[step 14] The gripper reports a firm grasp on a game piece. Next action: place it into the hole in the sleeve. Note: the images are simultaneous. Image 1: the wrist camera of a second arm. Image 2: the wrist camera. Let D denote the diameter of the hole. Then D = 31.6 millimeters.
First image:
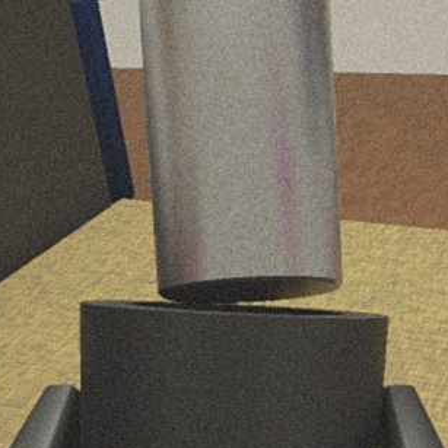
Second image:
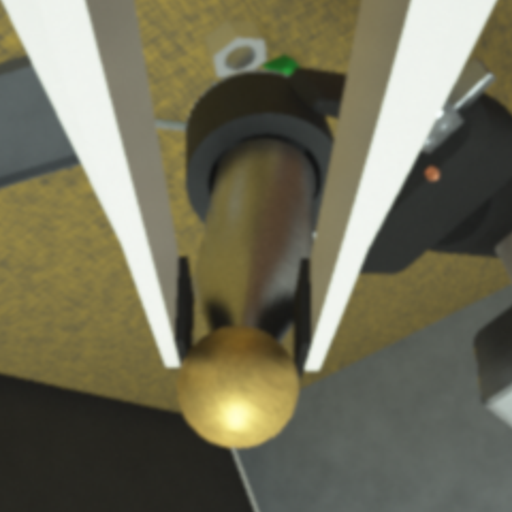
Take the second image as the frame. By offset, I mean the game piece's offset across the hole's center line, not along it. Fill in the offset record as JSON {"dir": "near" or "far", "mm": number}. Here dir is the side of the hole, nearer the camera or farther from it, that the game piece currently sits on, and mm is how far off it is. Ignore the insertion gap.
{"dir": "near", "mm": 2.3}
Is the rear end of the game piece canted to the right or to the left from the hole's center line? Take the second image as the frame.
Left
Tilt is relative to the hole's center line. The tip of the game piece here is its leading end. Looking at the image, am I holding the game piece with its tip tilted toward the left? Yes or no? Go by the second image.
No
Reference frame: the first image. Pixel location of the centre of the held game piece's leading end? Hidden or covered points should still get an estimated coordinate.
x=250, y=293
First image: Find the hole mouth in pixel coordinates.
x=236, y=308
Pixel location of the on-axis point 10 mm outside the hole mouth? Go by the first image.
x=239, y=236
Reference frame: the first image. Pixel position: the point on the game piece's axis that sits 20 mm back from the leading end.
x=242, y=152
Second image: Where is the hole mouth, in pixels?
x=265, y=182
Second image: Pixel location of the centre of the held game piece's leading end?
x=266, y=180
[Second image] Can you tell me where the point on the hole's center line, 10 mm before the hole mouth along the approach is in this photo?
x=268, y=203
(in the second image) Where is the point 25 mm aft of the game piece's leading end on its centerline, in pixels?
x=258, y=235
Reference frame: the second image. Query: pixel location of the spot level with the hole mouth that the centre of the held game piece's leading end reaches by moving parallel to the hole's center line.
x=265, y=175
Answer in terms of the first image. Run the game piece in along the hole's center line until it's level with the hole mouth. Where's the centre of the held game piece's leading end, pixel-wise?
x=249, y=308
